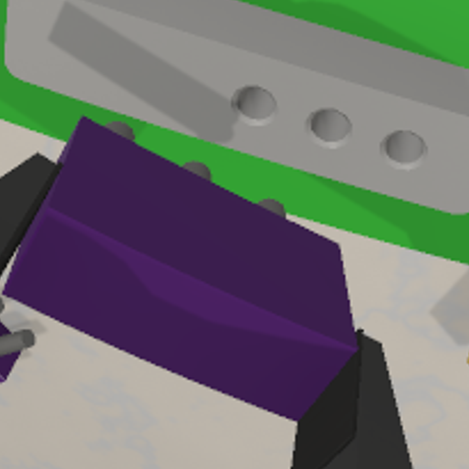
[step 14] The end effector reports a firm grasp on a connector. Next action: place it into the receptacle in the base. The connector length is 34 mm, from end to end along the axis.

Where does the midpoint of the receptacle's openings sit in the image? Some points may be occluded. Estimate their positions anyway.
(328, 128)

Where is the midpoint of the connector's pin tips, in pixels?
(194, 175)

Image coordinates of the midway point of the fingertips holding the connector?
(188, 285)

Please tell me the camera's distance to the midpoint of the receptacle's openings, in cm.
14.1 cm

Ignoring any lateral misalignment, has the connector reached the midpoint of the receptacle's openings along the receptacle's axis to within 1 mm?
no

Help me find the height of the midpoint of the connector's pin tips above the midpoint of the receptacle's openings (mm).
18.3 mm

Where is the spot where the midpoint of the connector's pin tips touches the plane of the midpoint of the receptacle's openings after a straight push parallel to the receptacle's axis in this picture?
(227, 105)

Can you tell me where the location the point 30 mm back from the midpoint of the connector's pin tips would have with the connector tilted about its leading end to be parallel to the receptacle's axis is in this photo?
(123, 329)

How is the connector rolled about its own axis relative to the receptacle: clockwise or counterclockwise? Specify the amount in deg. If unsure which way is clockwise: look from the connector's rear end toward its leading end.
clockwise, 18°

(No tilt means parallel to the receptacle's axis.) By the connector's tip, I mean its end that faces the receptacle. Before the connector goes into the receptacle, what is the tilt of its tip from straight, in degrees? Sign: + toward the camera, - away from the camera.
-12°

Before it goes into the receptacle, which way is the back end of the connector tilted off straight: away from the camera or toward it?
The back end is tilted 12° toward the camera.

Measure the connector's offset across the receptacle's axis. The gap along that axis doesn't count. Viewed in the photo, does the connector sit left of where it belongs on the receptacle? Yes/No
Yes

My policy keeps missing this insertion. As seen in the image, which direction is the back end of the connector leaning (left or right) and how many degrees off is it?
Right, 11 degrees

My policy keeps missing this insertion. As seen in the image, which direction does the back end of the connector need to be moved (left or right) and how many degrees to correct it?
Left, 11 degrees

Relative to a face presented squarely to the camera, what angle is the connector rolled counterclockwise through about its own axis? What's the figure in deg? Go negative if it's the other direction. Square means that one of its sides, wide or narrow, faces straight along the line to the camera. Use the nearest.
-23
